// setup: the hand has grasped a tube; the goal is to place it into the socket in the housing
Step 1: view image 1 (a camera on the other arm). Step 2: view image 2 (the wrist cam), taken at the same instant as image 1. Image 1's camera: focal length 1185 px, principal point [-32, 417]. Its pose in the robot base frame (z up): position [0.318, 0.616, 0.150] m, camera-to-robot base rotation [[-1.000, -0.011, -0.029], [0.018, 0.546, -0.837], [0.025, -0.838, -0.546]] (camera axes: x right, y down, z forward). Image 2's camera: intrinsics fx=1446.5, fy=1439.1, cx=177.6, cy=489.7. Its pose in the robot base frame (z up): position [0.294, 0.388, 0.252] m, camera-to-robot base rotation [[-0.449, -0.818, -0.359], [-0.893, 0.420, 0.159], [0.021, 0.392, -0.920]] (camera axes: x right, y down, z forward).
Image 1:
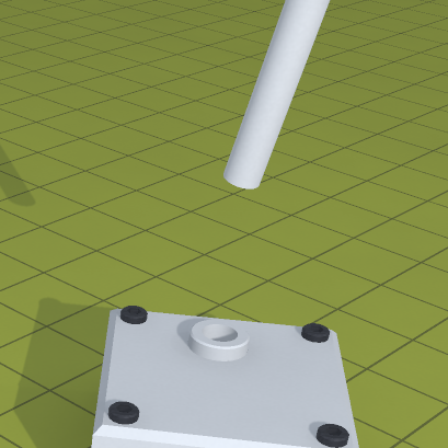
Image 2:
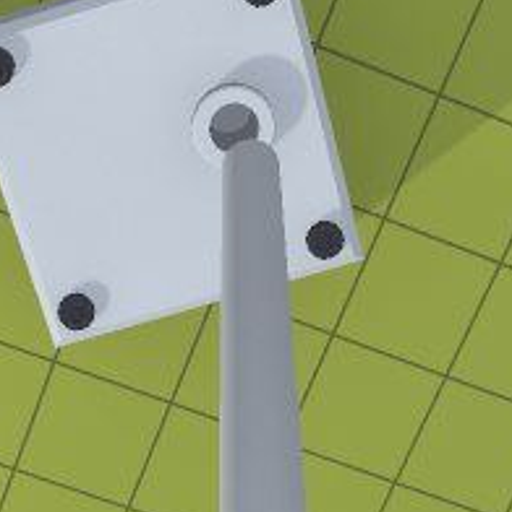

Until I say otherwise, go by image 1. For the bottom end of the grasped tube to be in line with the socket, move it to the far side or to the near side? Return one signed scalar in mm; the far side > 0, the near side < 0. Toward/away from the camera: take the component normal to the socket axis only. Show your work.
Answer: Tip at [241, 179], socket at [219, 332]
Gap along the axis ≈ 34.9 mm
Pushed straight in, it lands at [217, 331]
Its miss has a component of 0.6 px to the far side
Scale that way ≈ 2.17 px/mm
Offset = 0.6 / 2.17 = 0.3 mm
Answer: -0.3
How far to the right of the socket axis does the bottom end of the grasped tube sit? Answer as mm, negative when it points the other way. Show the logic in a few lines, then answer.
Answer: Tip at [241, 179], socket at [219, 332]
Gap along the axis ≈ 34.9 mm
Pushed straight in, it lands at [217, 331]
Its miss has a component of 2.9 px left
Scale that way ≈ 4.71 px/mm
Offset = 2.9 / 4.71 = 0.6 mm
Answer: -0.6
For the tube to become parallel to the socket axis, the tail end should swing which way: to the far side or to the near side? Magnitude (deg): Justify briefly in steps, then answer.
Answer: If it were straight, the tube would be seen about 69° from end-on
It's seen about 65° from end-on
Its tail end leans 69 - 65 = 4° to the near side, so its tip points to the far side
Answer: far side, 4°
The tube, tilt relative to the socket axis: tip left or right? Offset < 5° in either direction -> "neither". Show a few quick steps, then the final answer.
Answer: Tip at [241, 179]
30 mm back along its center line: [294, 36]
If it were straight, that would be at [265, 27]
The difference has a component of 29.7 px right
At about 5.51 px/mm, that's 29.7 / 5.51 = 5.4 mm
Its tail end leans asin(5.4 / 30) = 10° that way, so its tip points left
Answer: left
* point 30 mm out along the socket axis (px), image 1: [240, 203]
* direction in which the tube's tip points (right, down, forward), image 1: [-0.18, 0.75, 0.64]
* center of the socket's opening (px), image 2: [234, 128]
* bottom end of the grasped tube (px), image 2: [250, 166]
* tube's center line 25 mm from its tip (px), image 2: [253, 247]
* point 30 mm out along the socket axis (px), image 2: [247, 164]
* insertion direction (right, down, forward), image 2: [-0.02, -0.39, 0.92]
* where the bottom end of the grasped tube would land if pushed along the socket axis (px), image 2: [235, 124]
